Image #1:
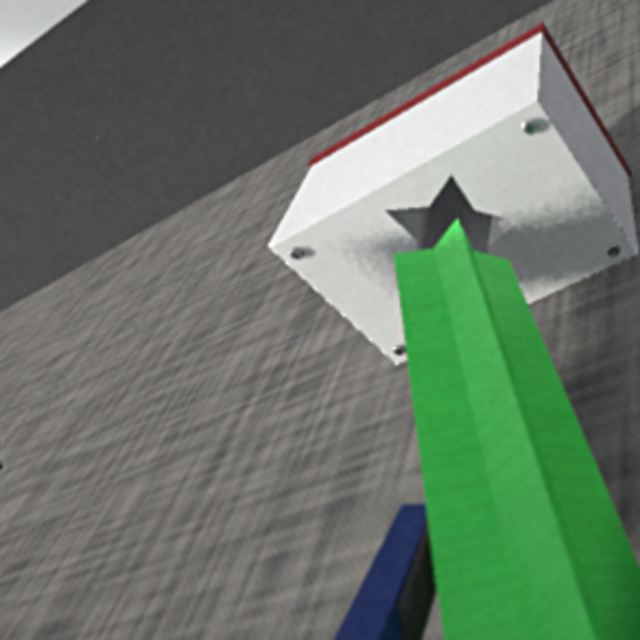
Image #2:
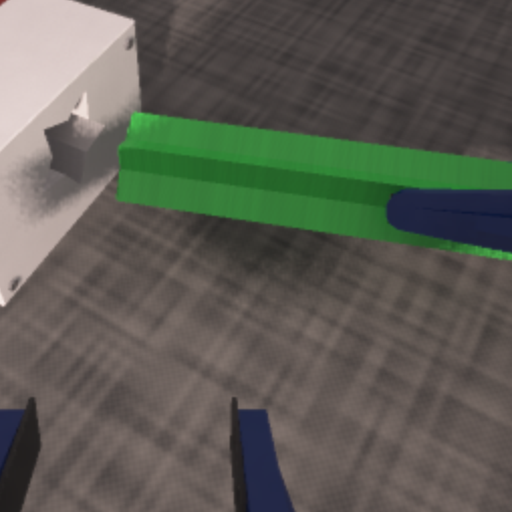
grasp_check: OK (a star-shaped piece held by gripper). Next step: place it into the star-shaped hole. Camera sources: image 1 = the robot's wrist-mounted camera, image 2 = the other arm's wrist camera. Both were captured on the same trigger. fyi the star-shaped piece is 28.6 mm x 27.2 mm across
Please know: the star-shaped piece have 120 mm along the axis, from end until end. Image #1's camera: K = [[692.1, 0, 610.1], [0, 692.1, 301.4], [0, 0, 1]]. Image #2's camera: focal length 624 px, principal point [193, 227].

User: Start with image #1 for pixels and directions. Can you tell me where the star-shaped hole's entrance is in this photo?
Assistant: [452, 233]
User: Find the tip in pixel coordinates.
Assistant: [450, 272]
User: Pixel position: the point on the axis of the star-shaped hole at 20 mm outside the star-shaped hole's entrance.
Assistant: [442, 278]
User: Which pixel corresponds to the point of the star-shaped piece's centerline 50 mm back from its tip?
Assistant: [482, 391]
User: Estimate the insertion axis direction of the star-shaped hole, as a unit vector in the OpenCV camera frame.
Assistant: [-0.05, -0.65, 0.76]
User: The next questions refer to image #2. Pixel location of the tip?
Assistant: [126, 159]
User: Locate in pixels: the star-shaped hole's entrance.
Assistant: [72, 144]
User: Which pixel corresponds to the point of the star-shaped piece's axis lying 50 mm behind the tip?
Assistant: [285, 182]
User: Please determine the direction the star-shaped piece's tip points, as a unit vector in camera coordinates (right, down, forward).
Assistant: [-0.98, -0.15, 0.12]
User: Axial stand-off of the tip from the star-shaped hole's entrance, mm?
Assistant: 19 mm
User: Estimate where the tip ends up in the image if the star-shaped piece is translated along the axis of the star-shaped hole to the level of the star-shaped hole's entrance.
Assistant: [76, 140]
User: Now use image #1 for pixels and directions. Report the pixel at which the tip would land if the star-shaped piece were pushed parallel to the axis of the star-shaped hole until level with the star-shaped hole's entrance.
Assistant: [459, 229]
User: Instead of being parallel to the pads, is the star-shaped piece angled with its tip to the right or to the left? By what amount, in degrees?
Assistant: left, 18°
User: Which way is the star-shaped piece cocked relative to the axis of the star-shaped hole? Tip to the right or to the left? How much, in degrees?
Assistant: left, 12°
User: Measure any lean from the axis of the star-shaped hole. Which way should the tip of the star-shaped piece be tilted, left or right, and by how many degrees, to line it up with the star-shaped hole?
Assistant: Right, 12 degrees
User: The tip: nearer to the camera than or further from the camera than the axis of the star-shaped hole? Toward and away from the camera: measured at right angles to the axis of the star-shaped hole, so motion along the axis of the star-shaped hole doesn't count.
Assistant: nearer
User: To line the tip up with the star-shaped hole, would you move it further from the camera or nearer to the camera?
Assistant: further
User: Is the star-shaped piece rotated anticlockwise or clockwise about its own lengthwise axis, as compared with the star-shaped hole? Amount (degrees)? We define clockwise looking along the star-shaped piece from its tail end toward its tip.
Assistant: clockwise, 7°
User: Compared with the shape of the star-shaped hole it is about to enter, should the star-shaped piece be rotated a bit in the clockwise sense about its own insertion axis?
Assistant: No
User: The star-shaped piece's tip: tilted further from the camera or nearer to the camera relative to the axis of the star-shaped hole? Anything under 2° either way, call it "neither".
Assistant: further
